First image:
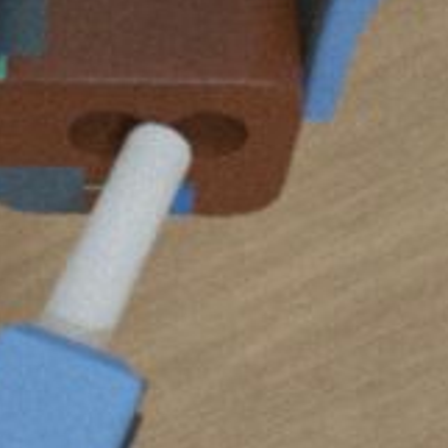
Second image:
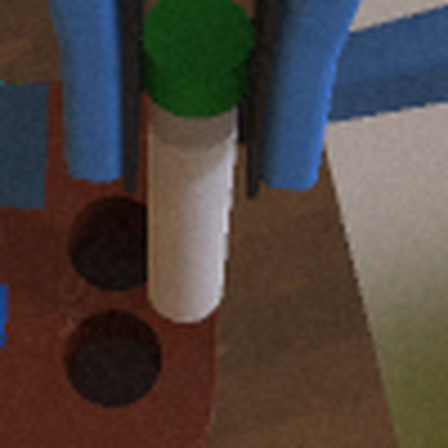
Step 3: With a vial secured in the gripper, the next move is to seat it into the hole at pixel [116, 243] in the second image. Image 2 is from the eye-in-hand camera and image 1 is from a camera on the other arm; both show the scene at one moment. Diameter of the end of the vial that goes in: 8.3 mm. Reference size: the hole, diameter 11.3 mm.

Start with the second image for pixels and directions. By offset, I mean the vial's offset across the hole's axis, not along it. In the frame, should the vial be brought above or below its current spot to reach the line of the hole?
Above
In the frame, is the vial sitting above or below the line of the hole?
Below
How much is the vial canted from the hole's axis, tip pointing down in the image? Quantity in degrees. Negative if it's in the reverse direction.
21.8
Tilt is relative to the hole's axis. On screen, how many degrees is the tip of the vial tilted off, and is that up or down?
21.8°, down
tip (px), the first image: (162, 143)
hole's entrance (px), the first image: (109, 134)
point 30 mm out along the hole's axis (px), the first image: (104, 337)
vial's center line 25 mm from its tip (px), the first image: (83, 309)
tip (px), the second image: (184, 293)
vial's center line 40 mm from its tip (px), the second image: (197, 47)
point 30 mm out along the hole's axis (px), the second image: (111, 173)
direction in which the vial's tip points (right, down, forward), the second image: [-0.03, 0.44, 0.90]
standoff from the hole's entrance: 6.6 mm
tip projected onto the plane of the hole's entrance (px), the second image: (182, 305)
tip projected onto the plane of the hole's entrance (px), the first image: (162, 101)
